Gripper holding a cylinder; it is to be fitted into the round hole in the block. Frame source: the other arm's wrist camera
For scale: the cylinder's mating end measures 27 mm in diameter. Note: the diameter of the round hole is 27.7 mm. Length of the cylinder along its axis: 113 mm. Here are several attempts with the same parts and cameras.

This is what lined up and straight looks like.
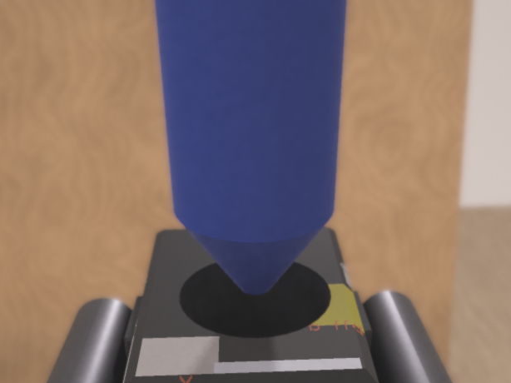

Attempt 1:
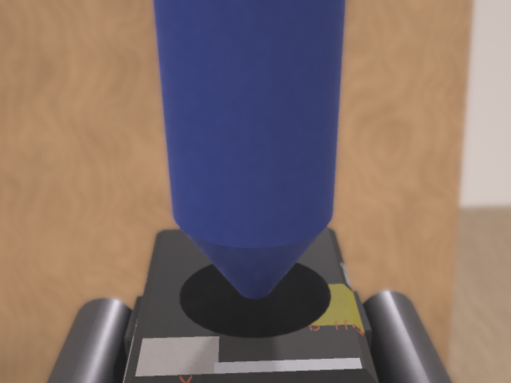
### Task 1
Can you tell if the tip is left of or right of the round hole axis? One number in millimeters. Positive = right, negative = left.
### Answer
-0.2
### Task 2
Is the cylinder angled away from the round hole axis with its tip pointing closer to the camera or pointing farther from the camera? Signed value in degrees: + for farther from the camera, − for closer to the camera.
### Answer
0
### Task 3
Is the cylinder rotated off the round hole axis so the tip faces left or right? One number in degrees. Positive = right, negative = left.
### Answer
0
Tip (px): (254, 290)
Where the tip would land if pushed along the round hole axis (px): (254, 293)

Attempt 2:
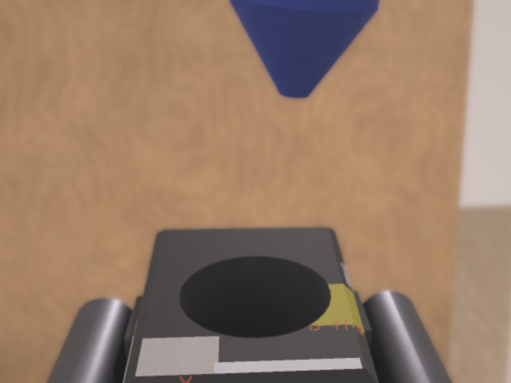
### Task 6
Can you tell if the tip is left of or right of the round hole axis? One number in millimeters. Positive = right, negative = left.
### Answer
+6.9
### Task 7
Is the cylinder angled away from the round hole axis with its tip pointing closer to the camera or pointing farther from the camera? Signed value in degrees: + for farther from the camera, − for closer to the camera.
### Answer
-3
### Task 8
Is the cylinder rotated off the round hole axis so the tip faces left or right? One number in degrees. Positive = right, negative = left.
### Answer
-4
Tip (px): (293, 95)
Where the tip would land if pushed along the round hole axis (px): (291, 235)

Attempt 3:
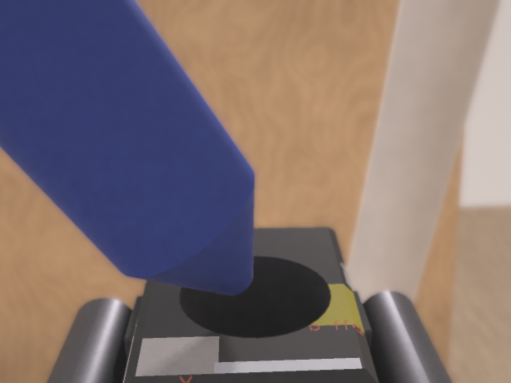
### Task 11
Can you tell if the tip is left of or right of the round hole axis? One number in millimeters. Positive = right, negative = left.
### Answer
-2.9
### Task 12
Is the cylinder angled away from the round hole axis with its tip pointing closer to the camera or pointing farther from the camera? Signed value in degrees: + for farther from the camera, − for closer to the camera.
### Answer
+5
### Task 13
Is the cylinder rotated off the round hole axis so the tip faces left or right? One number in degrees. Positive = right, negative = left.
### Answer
+32
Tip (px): (239, 283)
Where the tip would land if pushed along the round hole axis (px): (240, 302)

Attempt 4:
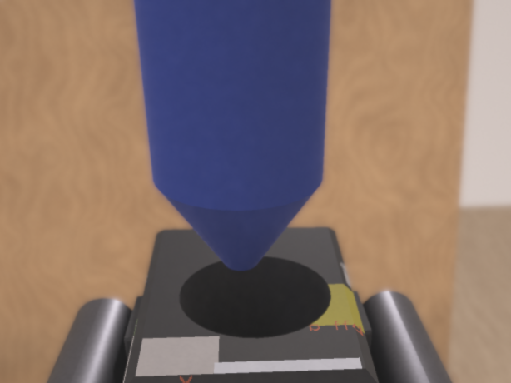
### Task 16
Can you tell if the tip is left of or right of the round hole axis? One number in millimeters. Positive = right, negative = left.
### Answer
-2.5
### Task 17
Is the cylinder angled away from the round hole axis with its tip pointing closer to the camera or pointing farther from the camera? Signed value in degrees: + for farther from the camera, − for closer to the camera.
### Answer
0
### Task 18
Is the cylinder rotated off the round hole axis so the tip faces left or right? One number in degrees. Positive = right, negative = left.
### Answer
0
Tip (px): (241, 262)
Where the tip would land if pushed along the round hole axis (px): (242, 300)
